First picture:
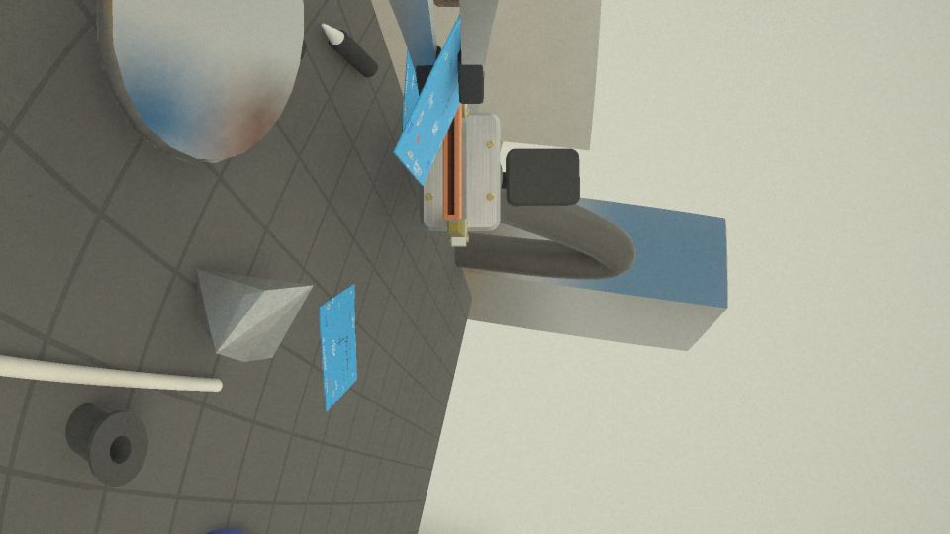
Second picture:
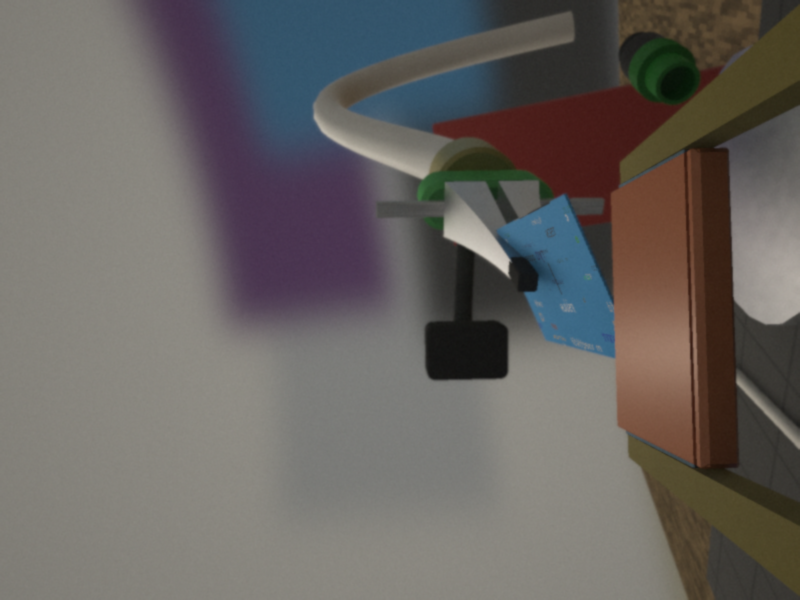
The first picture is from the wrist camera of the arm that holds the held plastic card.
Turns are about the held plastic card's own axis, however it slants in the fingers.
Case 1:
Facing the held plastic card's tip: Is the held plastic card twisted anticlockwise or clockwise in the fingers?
anticlockwise
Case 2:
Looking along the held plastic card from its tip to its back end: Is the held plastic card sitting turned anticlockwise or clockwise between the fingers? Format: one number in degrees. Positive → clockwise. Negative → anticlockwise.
-24
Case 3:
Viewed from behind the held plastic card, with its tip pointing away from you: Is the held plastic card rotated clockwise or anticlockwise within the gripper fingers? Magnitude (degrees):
clockwise, 24°
